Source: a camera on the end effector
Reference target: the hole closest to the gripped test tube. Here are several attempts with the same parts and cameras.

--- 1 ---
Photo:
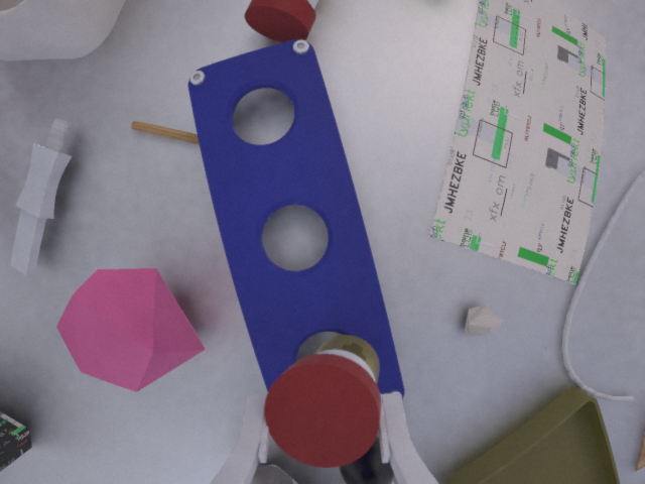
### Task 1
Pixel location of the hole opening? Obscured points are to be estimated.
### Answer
(328, 364)

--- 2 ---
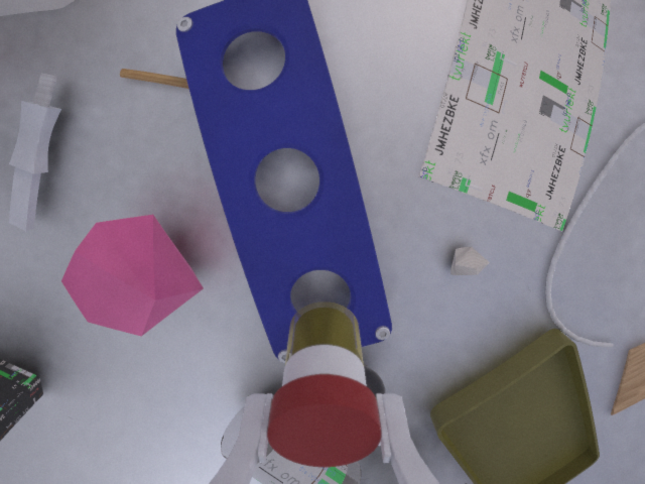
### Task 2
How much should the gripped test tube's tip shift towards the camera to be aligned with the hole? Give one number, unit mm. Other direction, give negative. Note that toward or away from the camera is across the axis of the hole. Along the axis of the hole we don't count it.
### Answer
2.5
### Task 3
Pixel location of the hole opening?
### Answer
(320, 300)

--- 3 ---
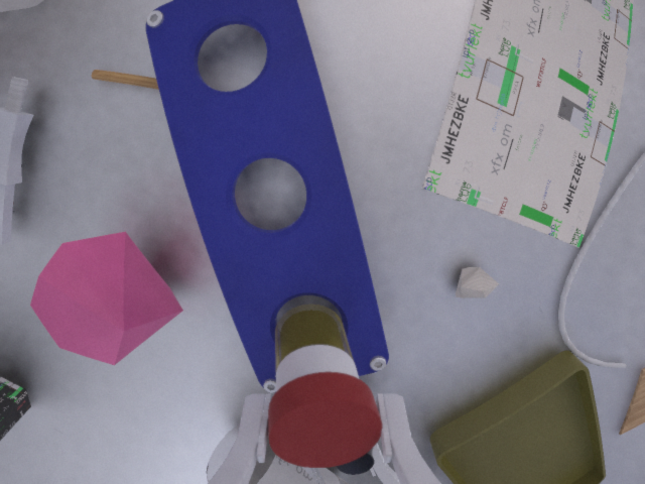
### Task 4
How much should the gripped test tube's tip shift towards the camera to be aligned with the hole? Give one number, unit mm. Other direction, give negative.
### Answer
-0.1
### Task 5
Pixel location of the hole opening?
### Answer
(308, 328)

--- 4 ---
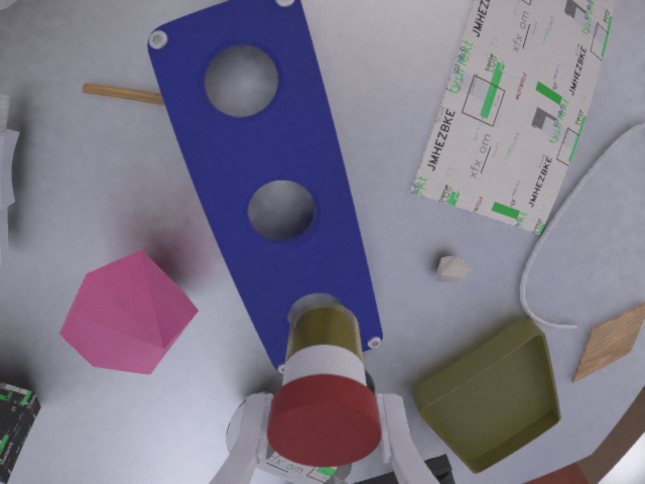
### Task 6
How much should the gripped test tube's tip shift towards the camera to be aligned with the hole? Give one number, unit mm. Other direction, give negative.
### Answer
-14.0
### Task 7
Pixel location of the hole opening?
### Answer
(317, 320)

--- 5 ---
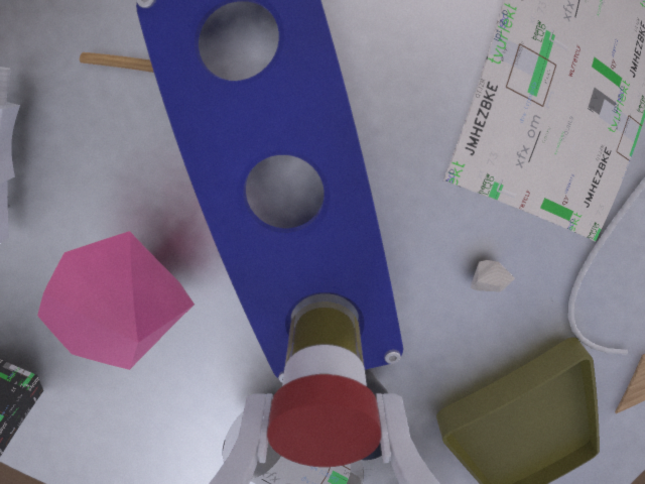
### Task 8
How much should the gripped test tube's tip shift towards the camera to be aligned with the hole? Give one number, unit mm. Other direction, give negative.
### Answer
0.1
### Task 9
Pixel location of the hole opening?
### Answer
(324, 325)

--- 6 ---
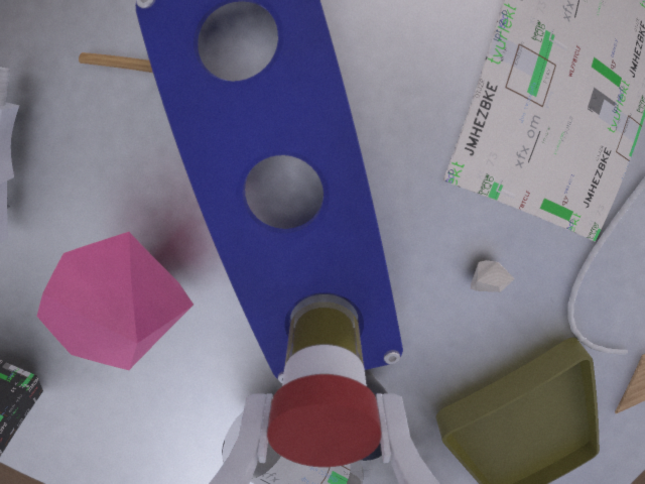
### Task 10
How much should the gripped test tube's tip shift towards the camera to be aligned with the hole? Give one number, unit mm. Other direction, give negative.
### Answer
0.0
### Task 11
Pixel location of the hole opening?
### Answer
(324, 326)
